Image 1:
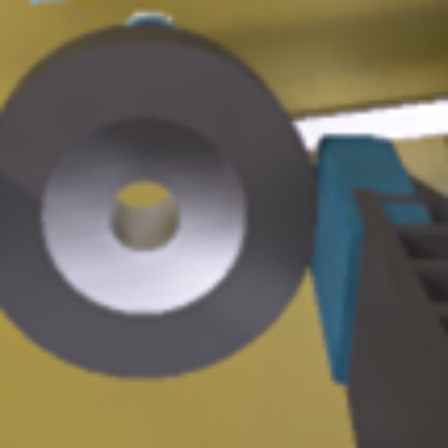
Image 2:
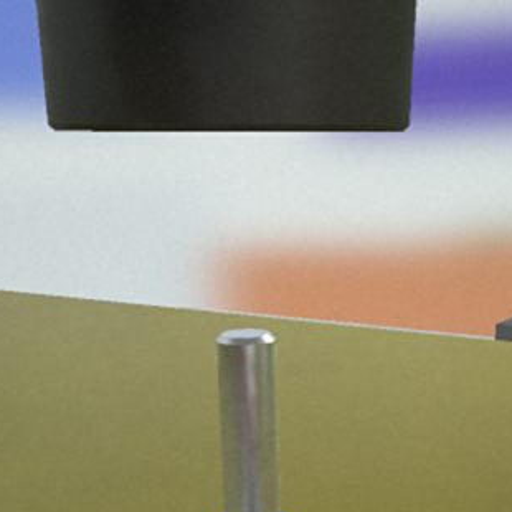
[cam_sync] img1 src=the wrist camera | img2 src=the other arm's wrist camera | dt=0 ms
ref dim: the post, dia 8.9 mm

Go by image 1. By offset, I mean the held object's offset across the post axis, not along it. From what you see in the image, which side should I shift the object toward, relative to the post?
The left
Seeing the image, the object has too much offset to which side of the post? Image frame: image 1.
The right
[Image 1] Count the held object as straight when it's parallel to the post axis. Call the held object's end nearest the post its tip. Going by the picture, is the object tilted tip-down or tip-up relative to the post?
tip-down
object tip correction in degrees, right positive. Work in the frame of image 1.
4
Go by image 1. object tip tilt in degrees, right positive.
-4
